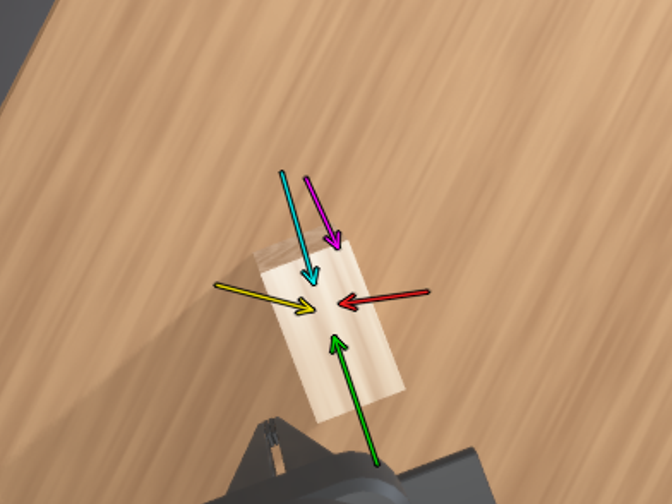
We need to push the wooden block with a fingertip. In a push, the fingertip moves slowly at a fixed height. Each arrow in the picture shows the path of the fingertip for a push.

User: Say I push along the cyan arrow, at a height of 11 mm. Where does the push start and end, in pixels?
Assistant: From (281, 172) to (313, 283)

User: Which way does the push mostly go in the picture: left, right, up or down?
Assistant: down

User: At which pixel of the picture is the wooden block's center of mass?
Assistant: (325, 317)

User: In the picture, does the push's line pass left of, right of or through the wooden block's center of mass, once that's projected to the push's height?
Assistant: Through it

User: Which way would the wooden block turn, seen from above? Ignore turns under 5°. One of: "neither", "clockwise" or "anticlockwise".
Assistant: neither
